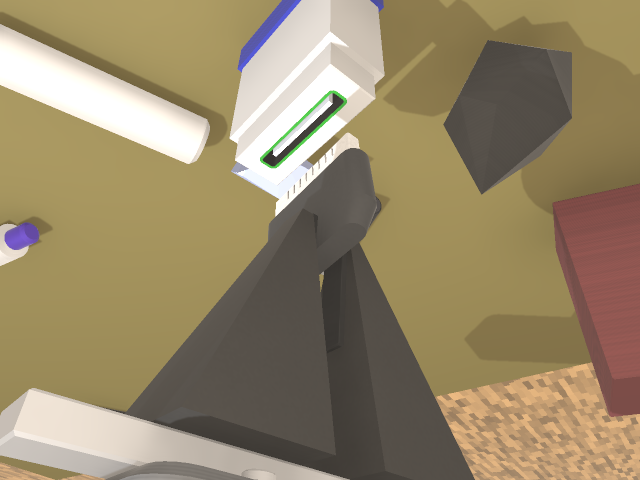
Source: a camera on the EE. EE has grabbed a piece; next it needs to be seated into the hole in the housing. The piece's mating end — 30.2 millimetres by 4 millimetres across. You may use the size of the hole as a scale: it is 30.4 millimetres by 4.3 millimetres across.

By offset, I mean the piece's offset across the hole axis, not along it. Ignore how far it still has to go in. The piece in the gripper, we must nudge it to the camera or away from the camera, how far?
To the camera, 6.0 mm.

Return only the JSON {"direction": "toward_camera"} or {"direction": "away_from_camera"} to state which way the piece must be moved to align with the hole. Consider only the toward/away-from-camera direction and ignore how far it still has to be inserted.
{"direction": "toward_camera"}

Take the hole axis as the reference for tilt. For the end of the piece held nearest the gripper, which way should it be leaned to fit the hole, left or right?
left

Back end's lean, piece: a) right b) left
a

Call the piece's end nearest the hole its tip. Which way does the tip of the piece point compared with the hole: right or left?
Left

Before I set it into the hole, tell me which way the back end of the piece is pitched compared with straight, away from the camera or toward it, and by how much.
Toward the camera by 7°

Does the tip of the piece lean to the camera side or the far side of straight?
It leans to the far side, by 7°.

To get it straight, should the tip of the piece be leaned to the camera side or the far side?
Lean it 7° to the camera side.

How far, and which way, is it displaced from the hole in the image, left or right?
4.3 mm right
